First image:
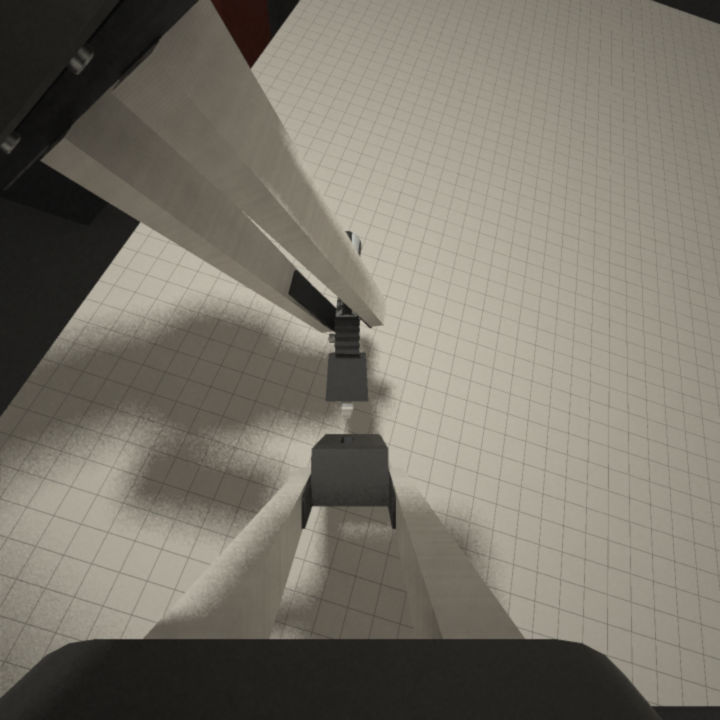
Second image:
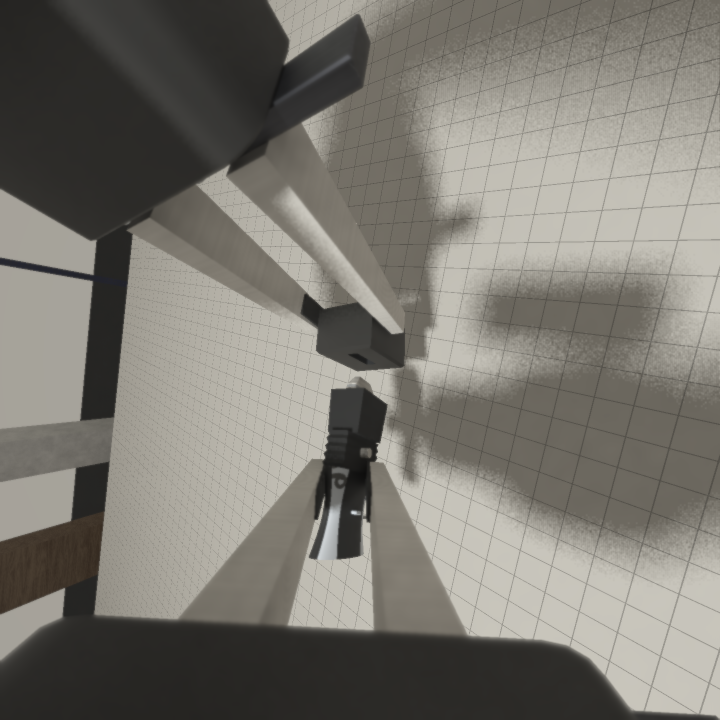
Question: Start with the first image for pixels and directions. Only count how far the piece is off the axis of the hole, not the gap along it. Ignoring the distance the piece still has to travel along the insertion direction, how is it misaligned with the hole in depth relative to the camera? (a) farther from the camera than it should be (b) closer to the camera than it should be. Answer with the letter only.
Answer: a
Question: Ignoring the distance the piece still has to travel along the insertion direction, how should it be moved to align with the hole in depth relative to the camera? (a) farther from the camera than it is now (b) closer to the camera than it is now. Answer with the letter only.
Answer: b
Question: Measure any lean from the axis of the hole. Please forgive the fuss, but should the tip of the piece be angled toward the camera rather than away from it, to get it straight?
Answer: Yes
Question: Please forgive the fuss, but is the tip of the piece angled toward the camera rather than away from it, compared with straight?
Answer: No
